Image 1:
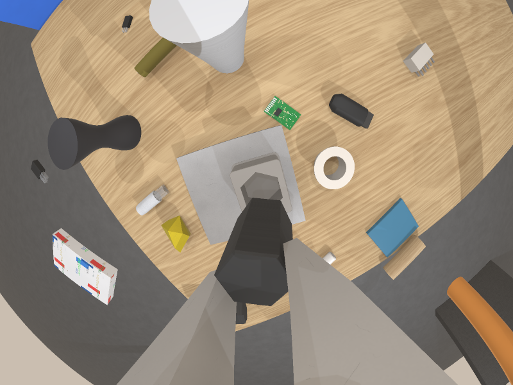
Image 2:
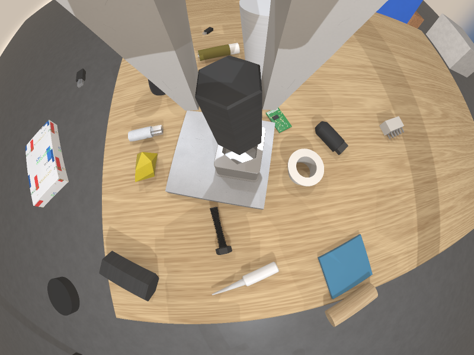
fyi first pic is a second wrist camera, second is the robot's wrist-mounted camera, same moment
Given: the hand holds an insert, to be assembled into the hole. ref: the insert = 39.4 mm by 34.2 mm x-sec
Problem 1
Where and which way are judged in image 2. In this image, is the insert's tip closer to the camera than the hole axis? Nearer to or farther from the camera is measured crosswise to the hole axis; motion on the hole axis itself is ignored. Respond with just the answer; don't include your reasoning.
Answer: yes
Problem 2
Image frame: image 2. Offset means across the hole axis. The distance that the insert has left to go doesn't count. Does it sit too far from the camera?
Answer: No.
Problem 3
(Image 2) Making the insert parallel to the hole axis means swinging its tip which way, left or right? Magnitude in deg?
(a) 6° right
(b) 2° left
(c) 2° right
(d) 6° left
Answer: d
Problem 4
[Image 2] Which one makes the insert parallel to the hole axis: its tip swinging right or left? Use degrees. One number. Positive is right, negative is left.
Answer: -6
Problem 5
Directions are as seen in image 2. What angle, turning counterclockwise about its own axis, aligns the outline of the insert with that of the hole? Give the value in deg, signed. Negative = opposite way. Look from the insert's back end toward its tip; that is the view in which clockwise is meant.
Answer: -10
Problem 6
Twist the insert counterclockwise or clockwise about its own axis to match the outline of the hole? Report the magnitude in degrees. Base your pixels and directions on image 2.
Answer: clockwise, 10°
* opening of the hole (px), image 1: (261, 192)
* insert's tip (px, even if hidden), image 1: (264, 220)
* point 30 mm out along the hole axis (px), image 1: (262, 204)
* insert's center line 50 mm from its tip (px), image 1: (257, 262)
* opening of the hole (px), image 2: (240, 146)
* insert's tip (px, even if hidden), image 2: (239, 132)
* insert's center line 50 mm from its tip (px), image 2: (231, 95)
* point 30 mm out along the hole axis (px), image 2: (240, 133)
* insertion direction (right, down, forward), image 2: [0.00, 0.23, 0.97]
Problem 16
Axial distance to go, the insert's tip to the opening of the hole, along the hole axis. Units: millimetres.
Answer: Unclear at this size: probably 38 to 59 mm. A closer look would settle it.
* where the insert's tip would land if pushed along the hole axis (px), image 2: (239, 152)
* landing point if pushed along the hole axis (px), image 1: (263, 199)
